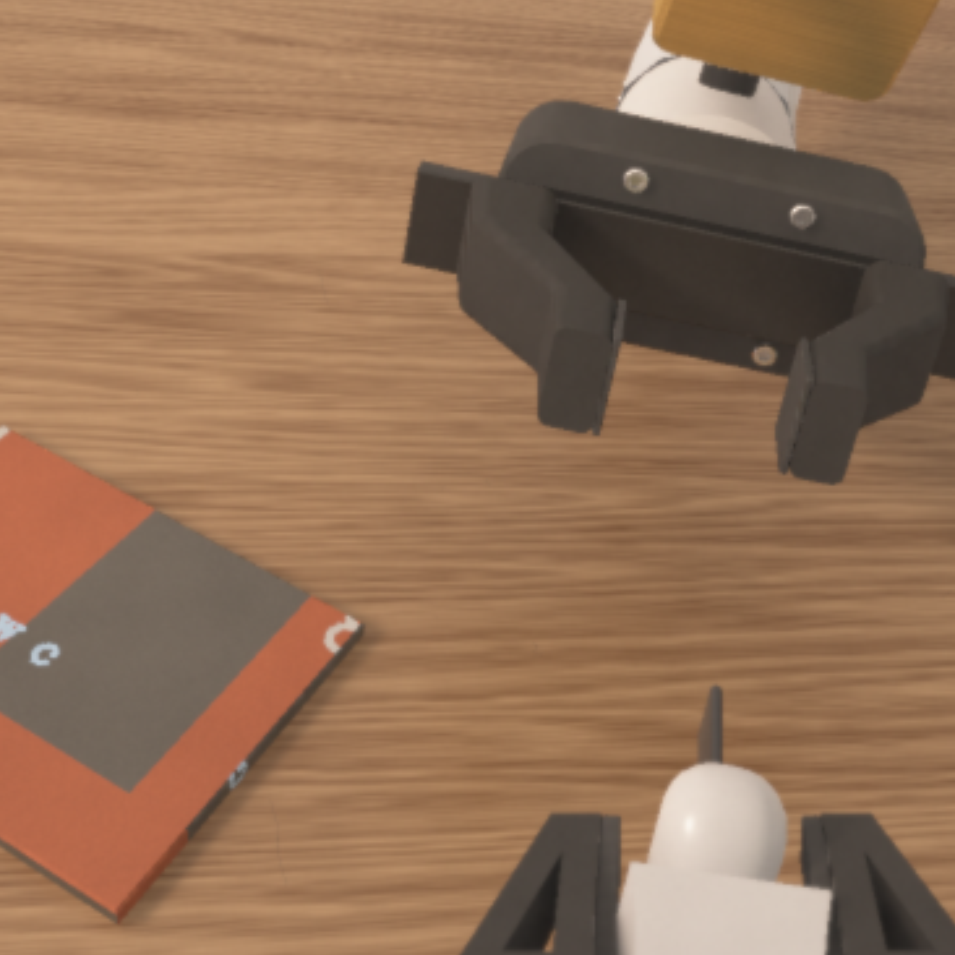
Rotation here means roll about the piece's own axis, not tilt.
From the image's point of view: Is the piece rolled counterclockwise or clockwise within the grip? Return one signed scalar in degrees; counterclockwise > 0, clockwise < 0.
-10

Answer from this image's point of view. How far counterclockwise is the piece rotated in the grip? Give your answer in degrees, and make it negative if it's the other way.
-10
